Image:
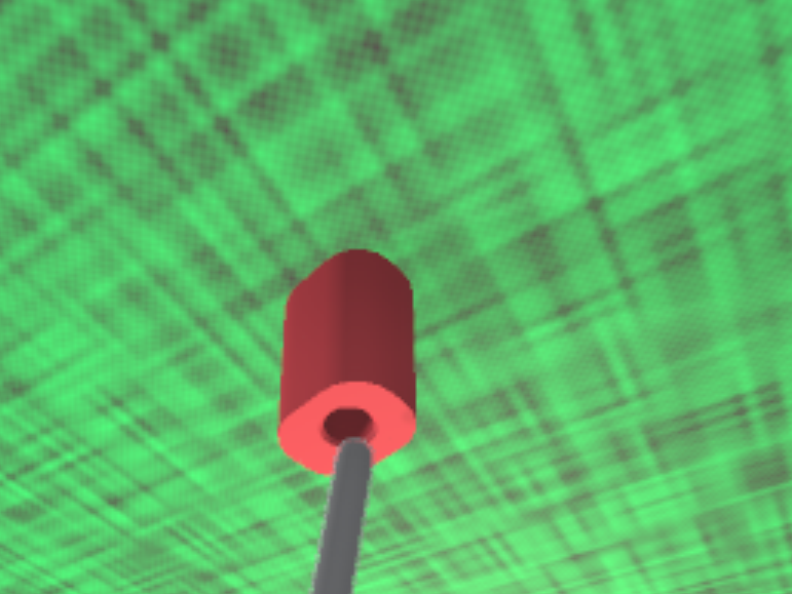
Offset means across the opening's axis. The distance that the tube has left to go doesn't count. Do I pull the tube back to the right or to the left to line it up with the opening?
left
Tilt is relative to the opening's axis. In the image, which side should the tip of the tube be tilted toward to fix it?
Left
